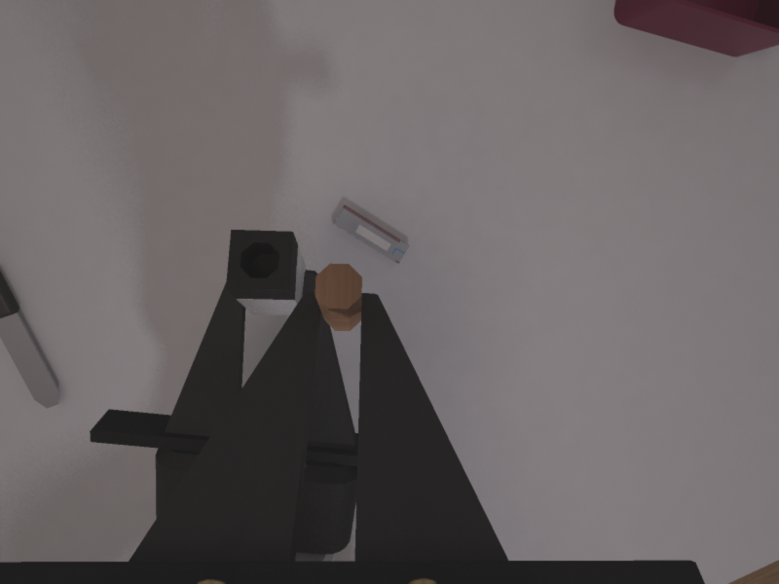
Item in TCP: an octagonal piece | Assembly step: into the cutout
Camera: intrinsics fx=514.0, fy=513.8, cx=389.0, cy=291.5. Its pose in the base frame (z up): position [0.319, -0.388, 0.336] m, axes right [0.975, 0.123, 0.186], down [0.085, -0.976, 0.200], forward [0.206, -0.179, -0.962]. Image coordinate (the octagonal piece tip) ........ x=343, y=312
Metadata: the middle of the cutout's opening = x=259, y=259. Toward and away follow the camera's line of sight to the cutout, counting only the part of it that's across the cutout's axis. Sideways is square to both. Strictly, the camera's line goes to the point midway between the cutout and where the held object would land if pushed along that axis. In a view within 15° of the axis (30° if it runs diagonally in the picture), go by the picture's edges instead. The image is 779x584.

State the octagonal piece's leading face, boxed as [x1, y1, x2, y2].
[324, 294, 361, 330]
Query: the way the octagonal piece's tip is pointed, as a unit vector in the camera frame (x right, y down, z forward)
[-0.06, 0.23, 0.97]
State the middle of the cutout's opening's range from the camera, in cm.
17.2 cm
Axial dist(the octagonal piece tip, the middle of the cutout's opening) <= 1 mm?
yes
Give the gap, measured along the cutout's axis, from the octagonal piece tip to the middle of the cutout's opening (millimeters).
0.5
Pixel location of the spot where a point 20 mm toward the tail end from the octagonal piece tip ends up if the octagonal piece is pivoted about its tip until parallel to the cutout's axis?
x=340, y=299
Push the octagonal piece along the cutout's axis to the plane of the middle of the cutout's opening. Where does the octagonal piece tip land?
x=343, y=313
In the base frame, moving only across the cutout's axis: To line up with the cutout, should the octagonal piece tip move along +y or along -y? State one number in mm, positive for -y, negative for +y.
-13.0
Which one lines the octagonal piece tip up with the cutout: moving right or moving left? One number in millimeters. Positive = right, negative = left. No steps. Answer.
-16.9
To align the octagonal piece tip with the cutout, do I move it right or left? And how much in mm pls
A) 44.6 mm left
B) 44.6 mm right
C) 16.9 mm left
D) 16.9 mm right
C
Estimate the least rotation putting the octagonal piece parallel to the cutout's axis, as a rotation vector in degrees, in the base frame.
[0, 0, 0]
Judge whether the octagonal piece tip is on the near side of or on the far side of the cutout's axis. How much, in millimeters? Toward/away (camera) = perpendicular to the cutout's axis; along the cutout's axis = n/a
27.4 mm to the near side
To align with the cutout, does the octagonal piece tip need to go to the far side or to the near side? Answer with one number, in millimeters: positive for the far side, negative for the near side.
27.4
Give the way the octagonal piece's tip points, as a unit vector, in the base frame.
[0.16, -0.40, -0.90]
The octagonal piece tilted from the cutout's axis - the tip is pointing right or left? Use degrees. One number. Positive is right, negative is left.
0
